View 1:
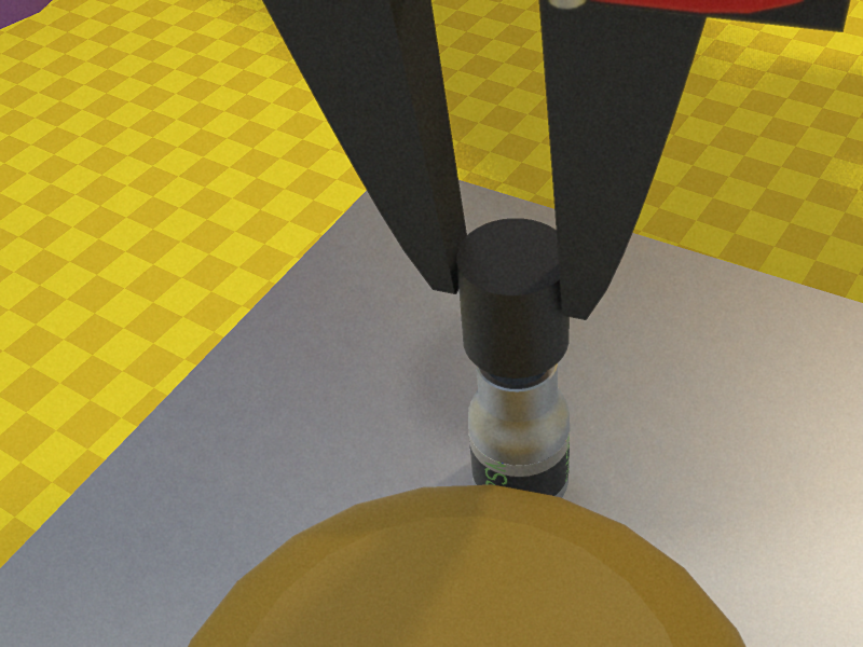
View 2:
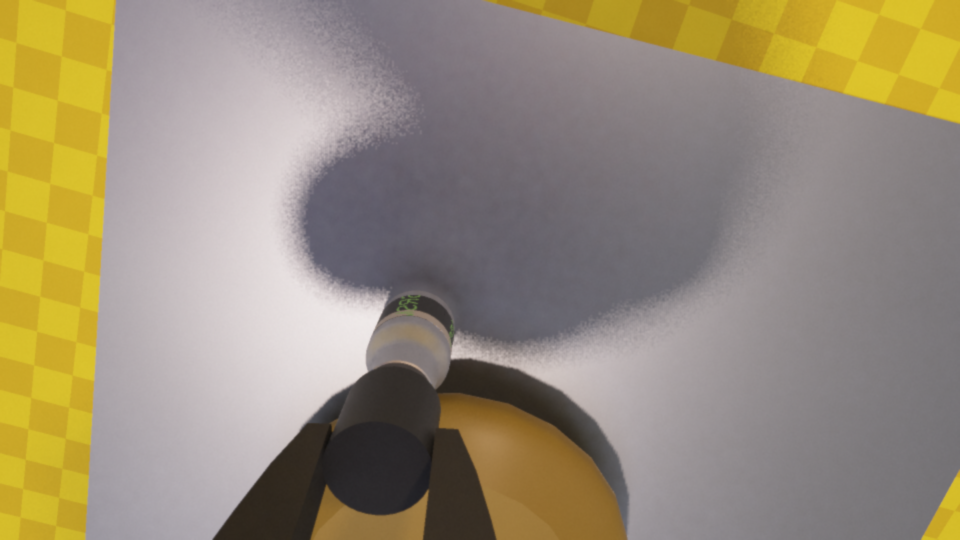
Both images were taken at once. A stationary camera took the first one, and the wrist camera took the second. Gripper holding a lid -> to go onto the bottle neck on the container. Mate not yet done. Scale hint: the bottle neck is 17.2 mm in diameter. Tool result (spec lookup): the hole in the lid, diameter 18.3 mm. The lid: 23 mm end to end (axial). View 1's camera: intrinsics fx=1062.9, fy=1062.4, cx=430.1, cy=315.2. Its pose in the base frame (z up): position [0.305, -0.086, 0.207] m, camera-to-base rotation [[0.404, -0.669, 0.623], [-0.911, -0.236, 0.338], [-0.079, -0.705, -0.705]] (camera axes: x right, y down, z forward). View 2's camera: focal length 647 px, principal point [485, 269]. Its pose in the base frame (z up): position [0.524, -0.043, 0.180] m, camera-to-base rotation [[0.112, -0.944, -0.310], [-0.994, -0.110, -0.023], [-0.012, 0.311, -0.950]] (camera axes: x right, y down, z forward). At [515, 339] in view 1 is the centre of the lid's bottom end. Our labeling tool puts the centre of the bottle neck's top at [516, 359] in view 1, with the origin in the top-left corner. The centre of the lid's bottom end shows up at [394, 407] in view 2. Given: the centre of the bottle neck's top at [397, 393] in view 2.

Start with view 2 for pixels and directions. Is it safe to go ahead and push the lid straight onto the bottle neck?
Yes. It's lined up and straight, so push it straight on.
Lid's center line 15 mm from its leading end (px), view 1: [514, 287]
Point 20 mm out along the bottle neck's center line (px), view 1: [514, 291]
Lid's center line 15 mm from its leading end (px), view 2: [384, 445]
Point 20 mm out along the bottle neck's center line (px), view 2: [384, 440]
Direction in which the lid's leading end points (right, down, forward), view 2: [0.01, -0.32, 0.95]
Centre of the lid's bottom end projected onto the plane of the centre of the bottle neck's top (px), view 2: [397, 394]
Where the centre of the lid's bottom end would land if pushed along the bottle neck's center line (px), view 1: [516, 360]
